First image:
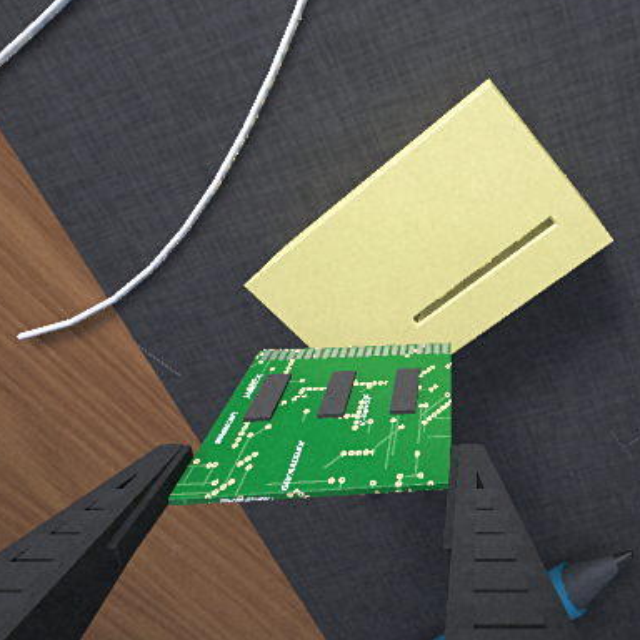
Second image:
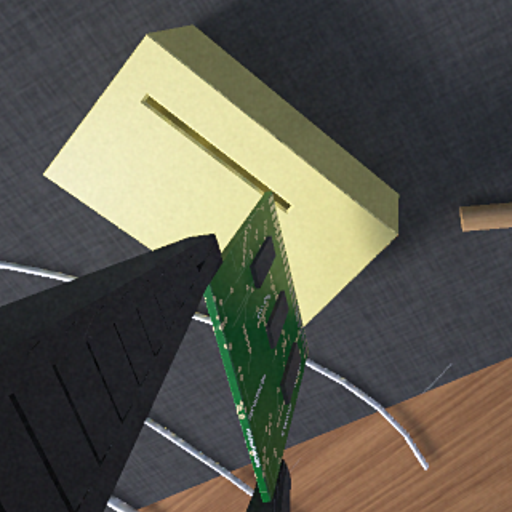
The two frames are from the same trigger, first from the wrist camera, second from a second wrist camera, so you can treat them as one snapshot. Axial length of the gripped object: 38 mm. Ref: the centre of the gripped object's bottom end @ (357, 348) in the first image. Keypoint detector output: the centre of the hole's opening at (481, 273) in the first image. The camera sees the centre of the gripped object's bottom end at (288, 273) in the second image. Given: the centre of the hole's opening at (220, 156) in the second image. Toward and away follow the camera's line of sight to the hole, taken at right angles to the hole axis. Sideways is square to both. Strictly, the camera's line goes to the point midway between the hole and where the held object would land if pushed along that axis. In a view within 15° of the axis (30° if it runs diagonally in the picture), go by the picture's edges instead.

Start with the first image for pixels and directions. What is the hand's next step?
Swing the gripped object's tail end 4° to the left, pivoting on its leading end. Turn it 39° anticlockwise, as seen from its tail end. Move the gripped object 26 mm to the right and 21 mm toward the viewer. Then slide it straight in.
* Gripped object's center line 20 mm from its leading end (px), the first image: (337, 412)
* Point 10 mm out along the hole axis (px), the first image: (481, 293)
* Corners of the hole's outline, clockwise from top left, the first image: (412, 320), (550, 218), (555, 224), (417, 325)
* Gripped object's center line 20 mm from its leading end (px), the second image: (266, 328)
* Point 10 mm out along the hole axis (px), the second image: (203, 171)
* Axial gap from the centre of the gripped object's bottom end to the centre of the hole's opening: 11 mm
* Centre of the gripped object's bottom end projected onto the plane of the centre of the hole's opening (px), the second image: (298, 247)
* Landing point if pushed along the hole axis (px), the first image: (368, 322)
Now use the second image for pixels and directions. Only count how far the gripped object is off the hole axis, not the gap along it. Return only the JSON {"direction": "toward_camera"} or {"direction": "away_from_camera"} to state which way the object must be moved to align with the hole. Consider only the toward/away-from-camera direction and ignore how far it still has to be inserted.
{"direction": "toward_camera"}
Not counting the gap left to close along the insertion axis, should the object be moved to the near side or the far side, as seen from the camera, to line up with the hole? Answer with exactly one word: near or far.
near
